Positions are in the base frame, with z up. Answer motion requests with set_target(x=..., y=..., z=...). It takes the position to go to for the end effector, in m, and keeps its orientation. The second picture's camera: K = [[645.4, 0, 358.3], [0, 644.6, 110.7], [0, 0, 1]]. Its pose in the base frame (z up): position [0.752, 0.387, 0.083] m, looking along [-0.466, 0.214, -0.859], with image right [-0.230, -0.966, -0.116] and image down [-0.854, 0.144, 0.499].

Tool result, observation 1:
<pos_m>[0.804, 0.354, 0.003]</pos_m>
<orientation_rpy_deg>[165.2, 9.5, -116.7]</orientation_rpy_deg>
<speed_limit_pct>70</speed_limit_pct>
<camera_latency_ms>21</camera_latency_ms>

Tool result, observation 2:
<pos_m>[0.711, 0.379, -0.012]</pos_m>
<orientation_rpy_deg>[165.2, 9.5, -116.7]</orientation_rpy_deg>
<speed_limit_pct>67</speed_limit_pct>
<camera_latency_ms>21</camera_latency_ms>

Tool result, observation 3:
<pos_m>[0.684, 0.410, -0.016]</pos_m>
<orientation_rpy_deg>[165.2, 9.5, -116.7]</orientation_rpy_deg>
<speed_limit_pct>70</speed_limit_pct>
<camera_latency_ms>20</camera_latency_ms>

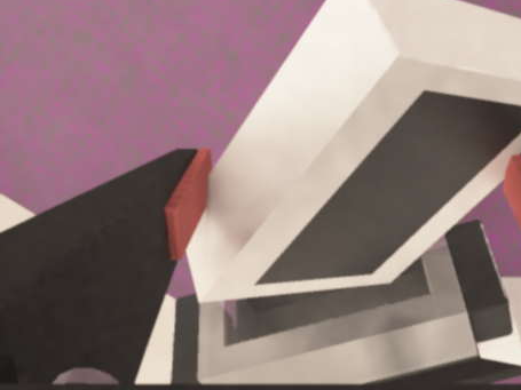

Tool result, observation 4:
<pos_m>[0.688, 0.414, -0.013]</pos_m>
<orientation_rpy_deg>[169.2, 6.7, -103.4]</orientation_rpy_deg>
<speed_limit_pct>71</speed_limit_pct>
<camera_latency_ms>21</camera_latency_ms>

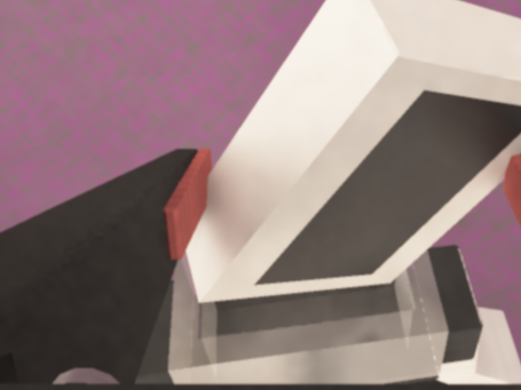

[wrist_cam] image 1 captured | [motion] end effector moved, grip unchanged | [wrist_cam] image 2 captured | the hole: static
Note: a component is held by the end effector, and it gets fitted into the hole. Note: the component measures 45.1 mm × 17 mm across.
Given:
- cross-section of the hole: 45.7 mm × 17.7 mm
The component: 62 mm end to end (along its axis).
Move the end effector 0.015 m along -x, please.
set_target(x=0.673, y=0.414, z=-0.013)
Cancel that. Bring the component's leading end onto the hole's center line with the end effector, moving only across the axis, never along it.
set_target(x=0.688, y=0.412, z=-0.016)
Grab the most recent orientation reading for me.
[169.2, 6.7, -103.4]
